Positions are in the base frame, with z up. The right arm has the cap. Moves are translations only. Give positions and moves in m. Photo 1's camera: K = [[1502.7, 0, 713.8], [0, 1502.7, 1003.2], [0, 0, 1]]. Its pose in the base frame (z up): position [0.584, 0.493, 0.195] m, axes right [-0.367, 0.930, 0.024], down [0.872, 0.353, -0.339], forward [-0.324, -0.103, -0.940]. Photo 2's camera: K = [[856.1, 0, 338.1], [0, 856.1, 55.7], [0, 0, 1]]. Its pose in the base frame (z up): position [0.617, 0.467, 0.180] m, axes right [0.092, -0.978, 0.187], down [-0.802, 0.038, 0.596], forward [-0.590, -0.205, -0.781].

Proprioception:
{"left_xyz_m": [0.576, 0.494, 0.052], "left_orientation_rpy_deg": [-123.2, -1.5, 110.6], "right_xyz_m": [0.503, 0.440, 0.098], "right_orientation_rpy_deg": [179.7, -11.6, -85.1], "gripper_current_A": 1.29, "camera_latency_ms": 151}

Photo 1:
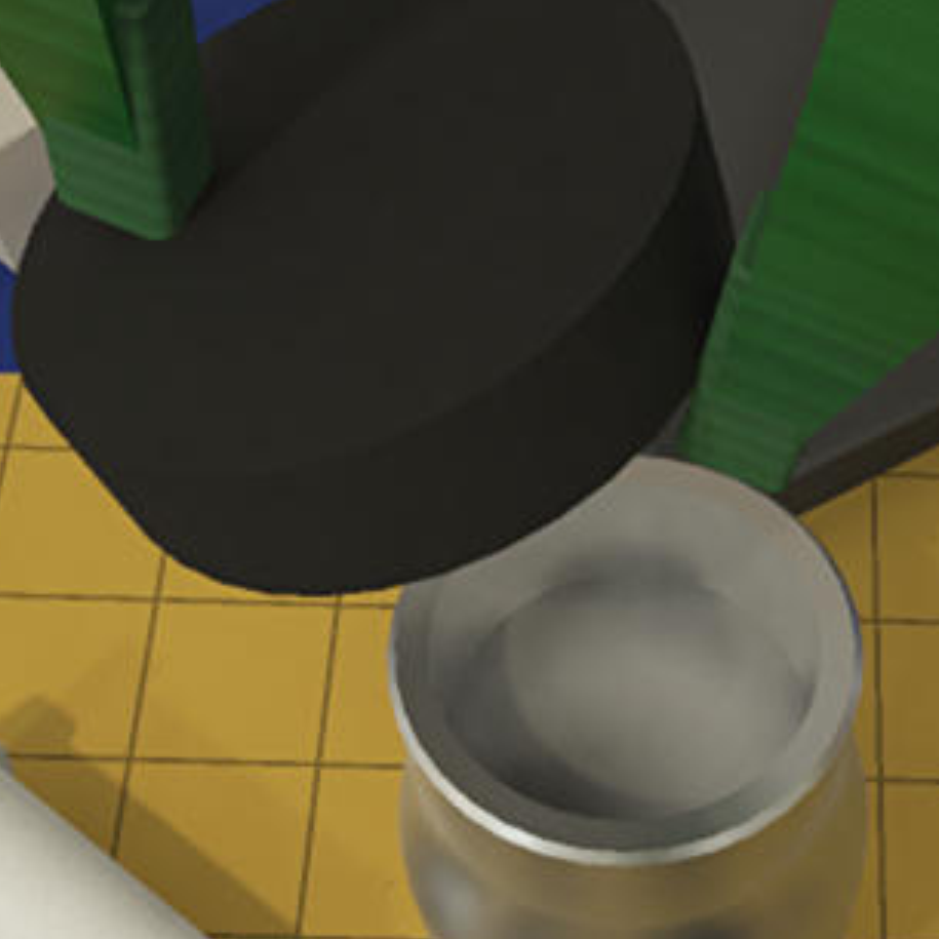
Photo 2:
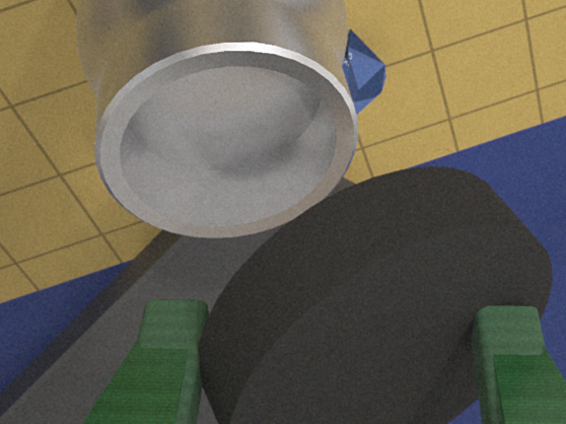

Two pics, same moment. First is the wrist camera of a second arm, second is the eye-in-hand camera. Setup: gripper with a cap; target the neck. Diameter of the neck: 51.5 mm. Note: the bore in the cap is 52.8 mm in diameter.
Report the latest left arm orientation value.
[-123.2, -1.5, 110.6]
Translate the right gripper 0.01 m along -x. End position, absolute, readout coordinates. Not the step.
[0.493, 0.440, 0.098]
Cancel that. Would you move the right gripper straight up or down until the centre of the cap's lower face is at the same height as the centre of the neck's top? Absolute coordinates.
[0.503, 0.440, 0.060]
